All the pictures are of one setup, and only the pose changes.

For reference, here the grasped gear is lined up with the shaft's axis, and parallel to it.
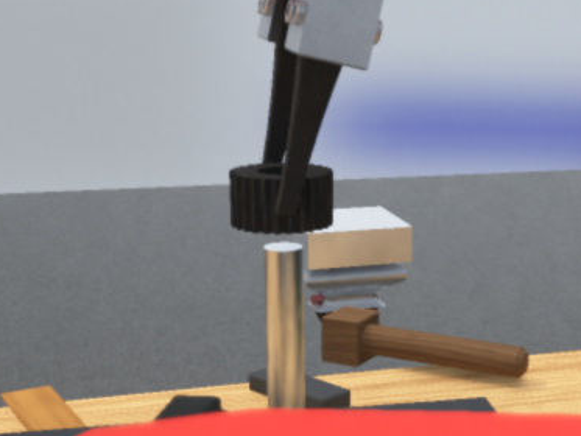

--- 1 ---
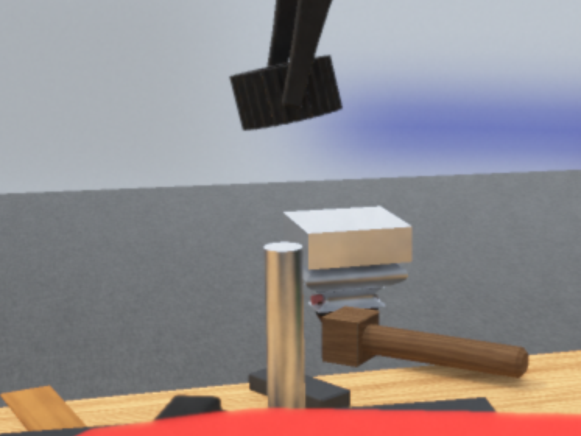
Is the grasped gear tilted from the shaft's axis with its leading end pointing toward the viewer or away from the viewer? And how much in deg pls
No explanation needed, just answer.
Toward, 3°
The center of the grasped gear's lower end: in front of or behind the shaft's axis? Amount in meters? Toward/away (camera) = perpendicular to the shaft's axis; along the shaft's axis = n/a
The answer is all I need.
Behind, 0.005 m
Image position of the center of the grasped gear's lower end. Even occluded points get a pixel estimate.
[293, 118]
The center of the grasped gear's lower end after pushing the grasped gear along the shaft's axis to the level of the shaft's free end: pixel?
[295, 242]
